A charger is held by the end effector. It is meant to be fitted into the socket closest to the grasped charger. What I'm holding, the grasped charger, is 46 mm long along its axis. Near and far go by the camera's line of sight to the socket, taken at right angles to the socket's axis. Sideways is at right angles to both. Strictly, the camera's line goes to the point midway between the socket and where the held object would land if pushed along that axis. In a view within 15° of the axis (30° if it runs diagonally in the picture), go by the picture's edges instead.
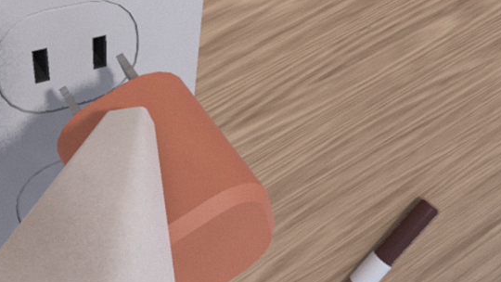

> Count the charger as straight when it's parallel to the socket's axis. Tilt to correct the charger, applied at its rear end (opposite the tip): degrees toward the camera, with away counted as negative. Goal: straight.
6°
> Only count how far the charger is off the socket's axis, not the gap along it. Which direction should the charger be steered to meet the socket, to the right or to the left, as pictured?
It should be steered to the left.
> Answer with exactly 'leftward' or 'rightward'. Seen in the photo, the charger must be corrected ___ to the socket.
leftward
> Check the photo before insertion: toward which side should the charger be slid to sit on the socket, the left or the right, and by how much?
The left, 1.5 mm
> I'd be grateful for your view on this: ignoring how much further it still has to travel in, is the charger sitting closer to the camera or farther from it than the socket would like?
farther
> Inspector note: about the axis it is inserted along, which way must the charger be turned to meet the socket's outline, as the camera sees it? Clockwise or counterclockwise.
clockwise
